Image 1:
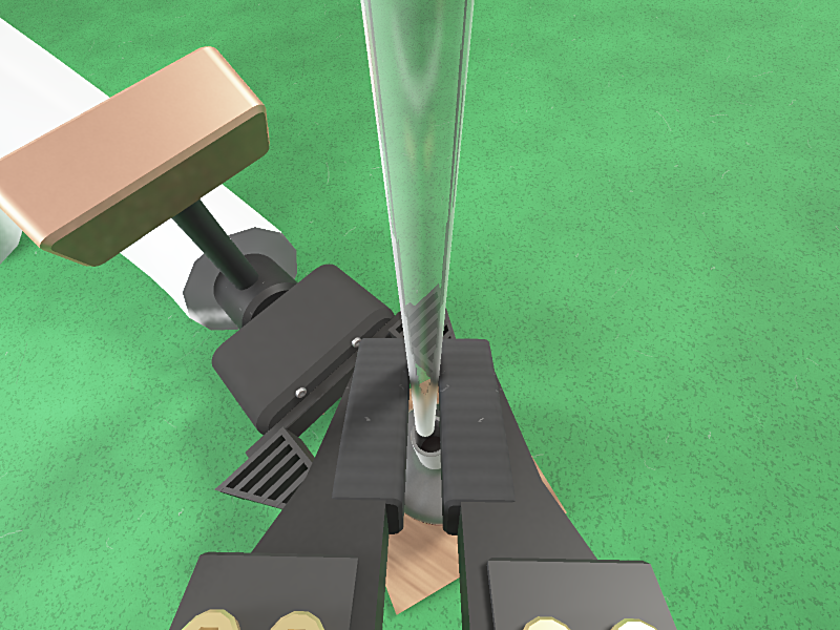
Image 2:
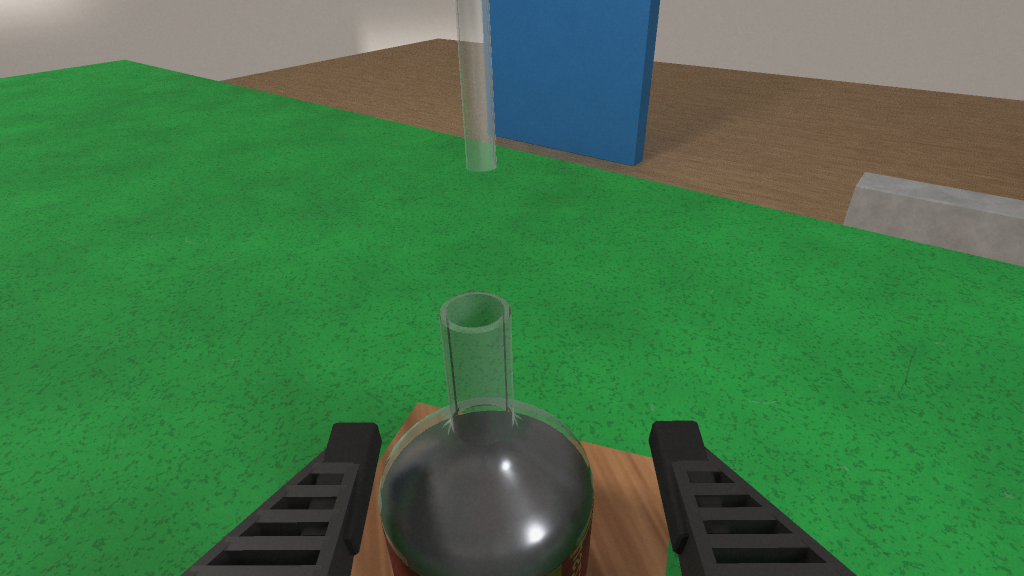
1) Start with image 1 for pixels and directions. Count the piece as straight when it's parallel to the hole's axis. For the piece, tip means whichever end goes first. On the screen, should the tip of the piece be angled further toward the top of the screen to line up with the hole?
No
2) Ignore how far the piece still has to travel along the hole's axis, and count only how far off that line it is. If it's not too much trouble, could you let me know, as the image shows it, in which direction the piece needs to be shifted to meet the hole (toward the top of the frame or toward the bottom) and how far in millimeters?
Toward the top of the frame, 3.7 mm
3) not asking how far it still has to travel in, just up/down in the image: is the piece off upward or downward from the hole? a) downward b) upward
a
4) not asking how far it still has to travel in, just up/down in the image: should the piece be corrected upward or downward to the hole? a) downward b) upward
b
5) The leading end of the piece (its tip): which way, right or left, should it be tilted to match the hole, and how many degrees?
Right, 4°
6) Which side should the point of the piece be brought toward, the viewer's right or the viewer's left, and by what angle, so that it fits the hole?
The viewer's right, 4°
